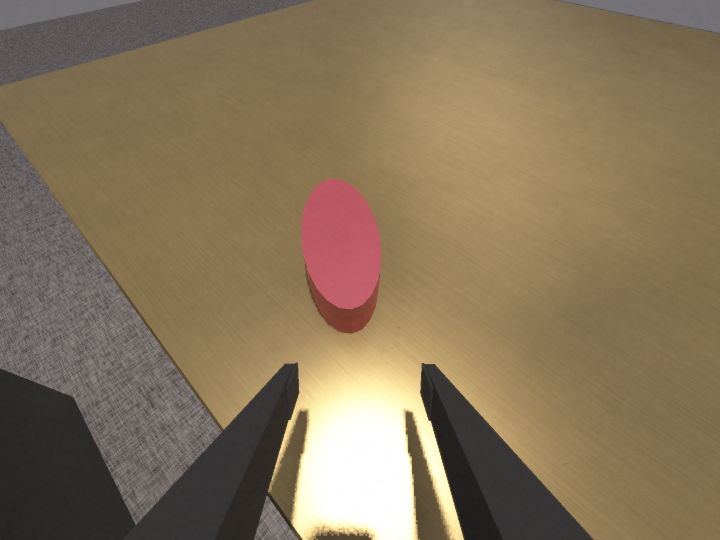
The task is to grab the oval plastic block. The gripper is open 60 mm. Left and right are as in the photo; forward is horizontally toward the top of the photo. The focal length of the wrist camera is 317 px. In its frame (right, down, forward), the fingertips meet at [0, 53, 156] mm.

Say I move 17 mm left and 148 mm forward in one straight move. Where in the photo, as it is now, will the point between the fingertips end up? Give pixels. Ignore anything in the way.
[337, 186]

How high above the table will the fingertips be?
71 mm

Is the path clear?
Yes.
